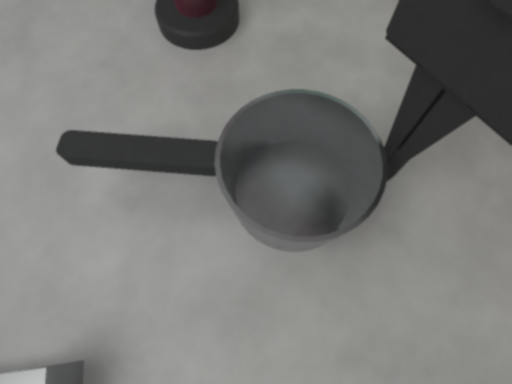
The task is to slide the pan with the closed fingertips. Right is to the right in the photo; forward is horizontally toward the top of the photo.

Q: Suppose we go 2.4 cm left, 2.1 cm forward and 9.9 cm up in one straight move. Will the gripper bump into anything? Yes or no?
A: No
